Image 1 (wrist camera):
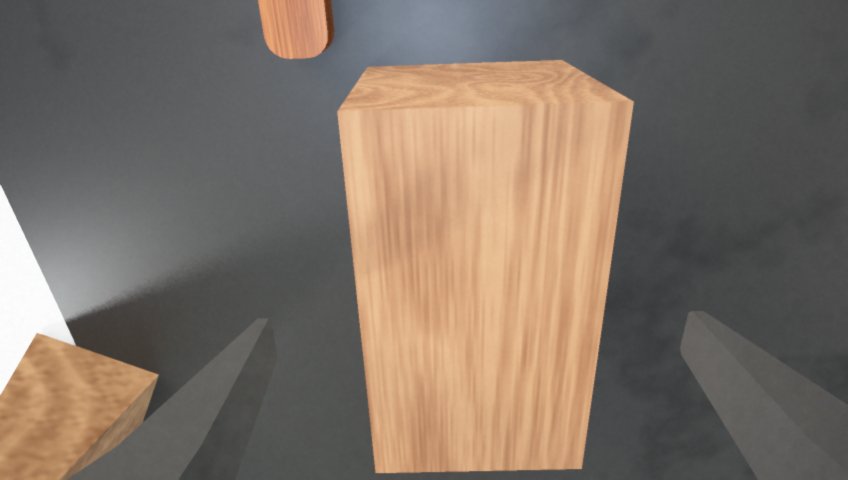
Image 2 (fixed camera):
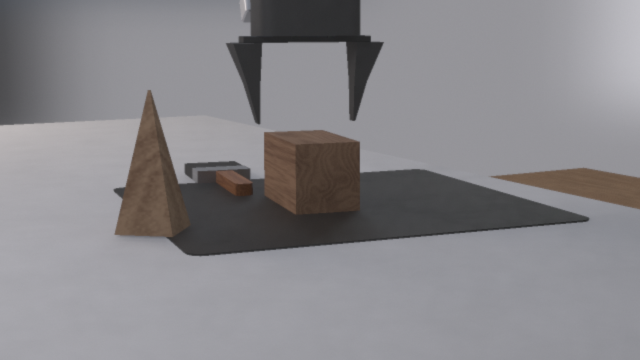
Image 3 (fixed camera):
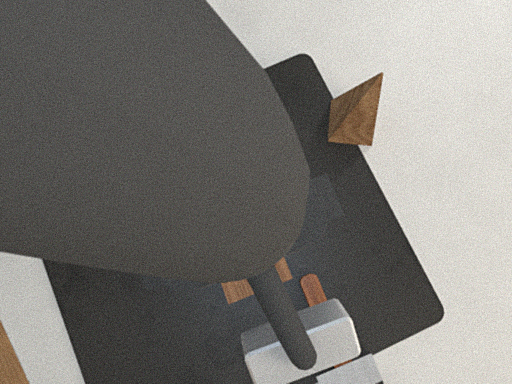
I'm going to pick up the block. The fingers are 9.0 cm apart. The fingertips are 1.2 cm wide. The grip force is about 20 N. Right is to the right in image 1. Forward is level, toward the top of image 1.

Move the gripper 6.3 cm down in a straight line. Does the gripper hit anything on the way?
No.
